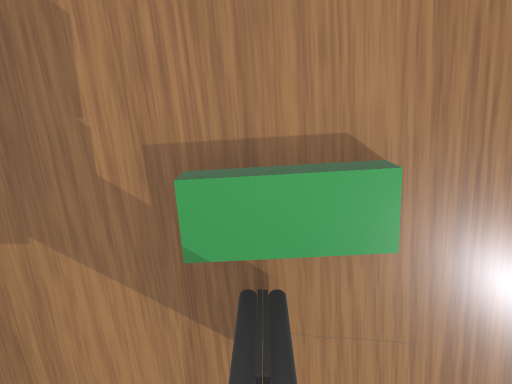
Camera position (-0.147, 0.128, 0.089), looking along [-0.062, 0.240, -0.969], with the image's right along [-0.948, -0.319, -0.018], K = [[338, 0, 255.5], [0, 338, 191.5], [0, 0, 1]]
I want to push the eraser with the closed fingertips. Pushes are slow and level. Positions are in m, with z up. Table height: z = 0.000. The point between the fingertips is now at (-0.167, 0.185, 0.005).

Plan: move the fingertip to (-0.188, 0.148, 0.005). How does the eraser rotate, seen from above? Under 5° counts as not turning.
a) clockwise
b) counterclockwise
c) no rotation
b

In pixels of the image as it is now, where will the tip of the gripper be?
(383, 232)

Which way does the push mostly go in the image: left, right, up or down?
right

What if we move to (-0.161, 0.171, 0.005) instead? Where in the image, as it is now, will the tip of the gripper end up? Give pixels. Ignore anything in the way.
(260, 275)
